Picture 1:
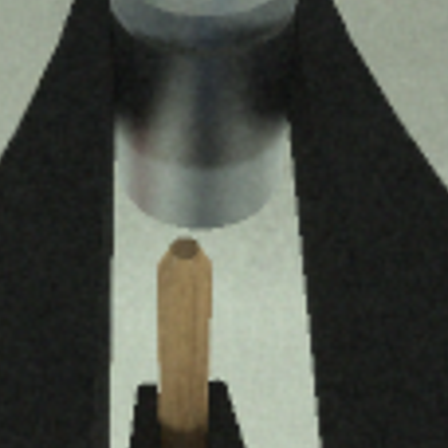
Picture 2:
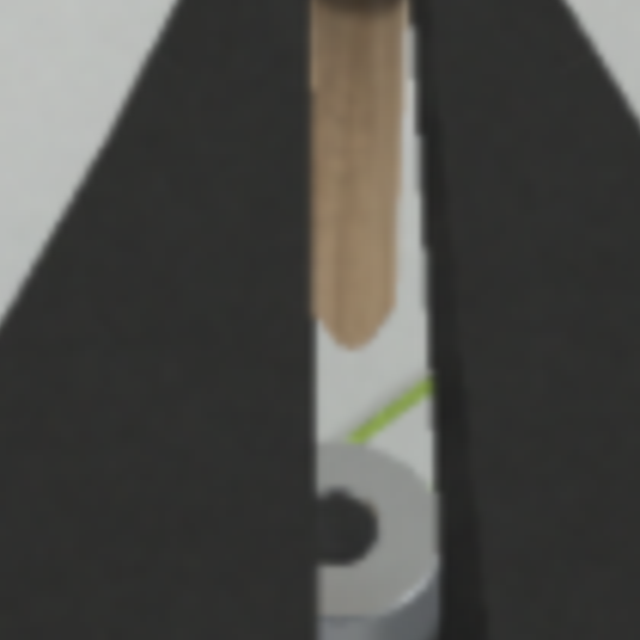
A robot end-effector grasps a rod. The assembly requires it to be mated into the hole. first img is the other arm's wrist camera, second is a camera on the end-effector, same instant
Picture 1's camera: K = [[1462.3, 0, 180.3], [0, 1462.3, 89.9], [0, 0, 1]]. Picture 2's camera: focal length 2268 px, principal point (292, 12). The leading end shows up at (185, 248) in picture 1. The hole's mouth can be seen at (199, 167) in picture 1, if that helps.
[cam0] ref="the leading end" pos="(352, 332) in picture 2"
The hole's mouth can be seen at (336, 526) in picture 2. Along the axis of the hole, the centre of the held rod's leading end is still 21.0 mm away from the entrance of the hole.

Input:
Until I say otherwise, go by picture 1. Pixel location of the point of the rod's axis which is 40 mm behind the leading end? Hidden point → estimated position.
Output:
(183, 413)
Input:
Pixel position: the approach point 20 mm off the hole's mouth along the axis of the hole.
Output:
(197, 270)
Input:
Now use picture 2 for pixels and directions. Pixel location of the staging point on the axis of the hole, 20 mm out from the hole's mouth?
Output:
(337, 380)
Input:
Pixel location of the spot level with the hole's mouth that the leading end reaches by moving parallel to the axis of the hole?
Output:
(349, 485)
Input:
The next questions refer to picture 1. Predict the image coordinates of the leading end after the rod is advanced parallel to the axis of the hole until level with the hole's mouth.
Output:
(186, 140)
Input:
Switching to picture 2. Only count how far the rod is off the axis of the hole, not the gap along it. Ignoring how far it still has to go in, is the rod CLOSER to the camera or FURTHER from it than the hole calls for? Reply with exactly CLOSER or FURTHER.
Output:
FURTHER
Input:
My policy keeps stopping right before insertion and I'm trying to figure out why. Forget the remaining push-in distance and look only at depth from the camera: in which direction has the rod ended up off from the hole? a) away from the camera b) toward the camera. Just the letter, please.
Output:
a
